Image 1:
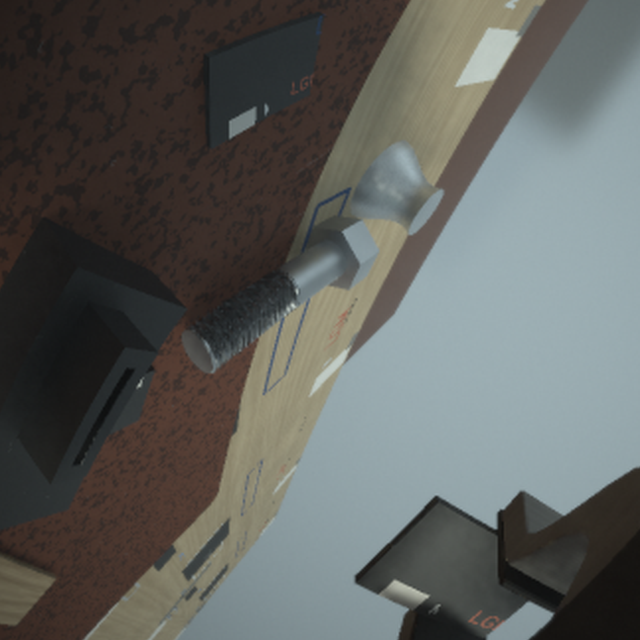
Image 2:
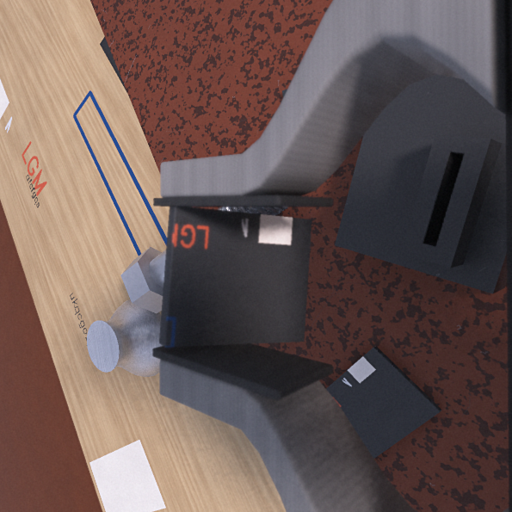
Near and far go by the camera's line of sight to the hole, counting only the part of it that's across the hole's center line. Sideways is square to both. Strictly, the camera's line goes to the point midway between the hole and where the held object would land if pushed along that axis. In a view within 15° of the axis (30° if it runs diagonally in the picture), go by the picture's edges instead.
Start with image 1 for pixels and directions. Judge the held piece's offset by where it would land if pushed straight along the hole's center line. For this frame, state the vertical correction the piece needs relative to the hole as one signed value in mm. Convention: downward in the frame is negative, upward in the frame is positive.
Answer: -19 mm
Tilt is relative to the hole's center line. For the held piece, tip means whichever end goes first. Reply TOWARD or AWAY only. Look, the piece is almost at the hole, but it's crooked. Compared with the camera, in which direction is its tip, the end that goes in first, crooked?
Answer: TOWARD
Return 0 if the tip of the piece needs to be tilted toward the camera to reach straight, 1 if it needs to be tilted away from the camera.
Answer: 1
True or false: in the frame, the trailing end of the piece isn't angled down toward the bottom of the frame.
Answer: True
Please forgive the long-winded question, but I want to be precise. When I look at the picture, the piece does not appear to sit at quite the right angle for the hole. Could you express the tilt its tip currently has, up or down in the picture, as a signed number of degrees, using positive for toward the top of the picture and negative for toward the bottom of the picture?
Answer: -7°
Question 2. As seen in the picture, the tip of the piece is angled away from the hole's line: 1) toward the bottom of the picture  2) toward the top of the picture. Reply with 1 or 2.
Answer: 1
